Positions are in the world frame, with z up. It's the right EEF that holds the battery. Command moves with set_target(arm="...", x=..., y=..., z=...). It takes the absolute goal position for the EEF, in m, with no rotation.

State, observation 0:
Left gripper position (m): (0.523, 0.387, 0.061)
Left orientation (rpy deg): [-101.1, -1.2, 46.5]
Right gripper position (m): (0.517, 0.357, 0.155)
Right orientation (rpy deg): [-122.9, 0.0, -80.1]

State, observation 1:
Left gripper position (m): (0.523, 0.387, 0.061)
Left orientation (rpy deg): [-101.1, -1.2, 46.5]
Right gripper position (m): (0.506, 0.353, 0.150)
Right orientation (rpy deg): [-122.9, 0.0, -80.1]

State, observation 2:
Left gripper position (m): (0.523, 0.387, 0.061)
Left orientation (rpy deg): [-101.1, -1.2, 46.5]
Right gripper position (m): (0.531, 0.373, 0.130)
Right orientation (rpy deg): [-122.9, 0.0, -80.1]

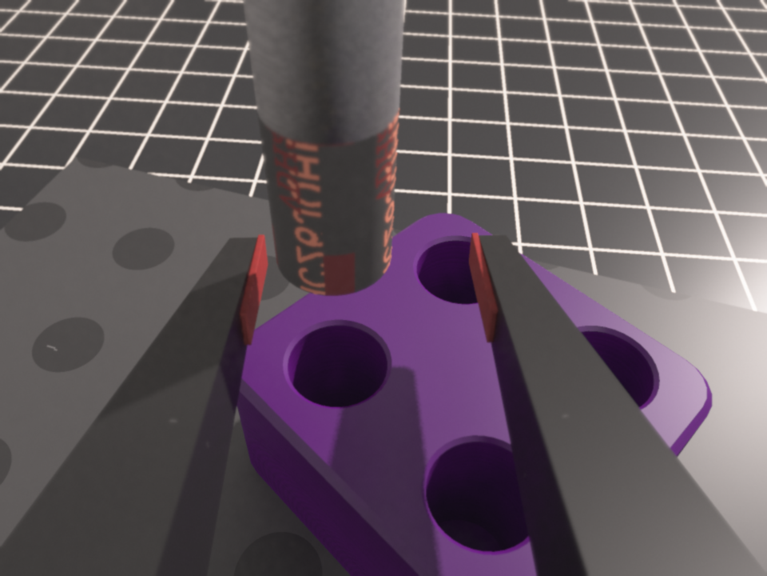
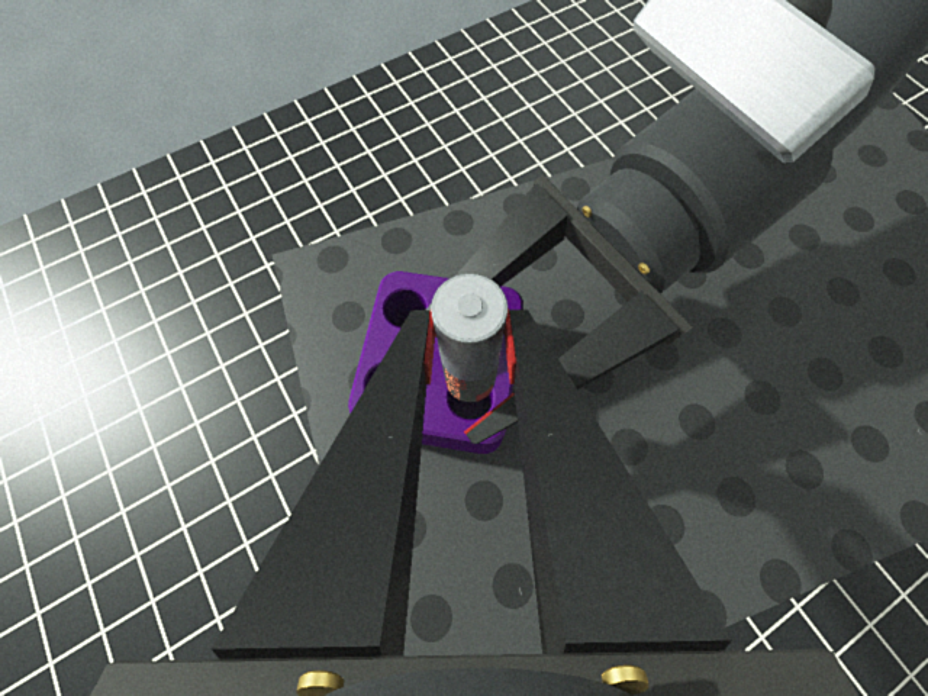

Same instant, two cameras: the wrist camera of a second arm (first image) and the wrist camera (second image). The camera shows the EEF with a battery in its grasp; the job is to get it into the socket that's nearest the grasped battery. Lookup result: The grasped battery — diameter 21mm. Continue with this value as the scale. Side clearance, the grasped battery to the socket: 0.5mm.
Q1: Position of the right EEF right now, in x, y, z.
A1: (0.531, 0.373, 0.130)
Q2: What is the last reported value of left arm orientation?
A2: [-101.1, -1.2, 46.5]
